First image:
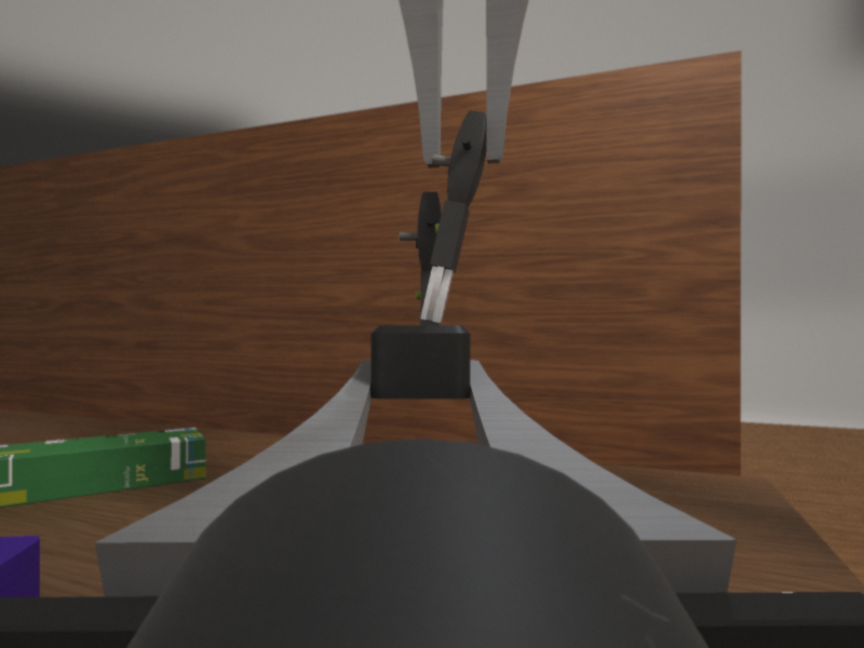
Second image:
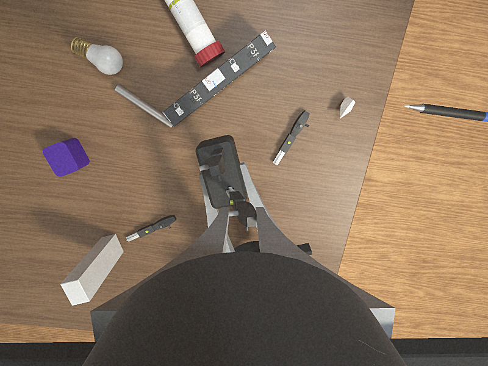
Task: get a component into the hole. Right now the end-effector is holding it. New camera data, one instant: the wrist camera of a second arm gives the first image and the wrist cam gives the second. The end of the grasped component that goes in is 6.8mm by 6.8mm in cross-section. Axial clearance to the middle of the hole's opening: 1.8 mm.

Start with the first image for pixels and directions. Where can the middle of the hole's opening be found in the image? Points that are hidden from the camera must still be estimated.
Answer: (430,326)

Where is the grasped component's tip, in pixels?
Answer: (430,321)

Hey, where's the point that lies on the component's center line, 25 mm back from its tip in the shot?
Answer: (447,248)

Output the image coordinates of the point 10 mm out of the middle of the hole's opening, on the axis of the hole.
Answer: (431,296)

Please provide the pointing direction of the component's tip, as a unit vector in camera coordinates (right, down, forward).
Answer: [-0.22, 0.97, -0.03]

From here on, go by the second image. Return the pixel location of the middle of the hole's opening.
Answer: (229,190)

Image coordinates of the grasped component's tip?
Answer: (229,190)

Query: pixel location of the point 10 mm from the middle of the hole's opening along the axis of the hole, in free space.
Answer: (229,194)

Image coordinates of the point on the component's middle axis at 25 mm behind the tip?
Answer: (236,199)

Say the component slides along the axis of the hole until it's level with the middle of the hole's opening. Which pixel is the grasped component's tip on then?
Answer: (229,190)

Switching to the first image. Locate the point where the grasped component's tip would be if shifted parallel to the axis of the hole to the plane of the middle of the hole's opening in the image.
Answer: (430,326)

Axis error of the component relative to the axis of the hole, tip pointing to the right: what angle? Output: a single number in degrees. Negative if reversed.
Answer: -13

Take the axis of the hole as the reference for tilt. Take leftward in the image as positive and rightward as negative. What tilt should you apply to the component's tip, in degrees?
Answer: -13°

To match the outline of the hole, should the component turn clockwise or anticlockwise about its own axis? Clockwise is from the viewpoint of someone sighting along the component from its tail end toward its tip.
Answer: Anticlockwise

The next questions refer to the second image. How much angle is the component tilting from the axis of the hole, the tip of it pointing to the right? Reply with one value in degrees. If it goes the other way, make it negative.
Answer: -12
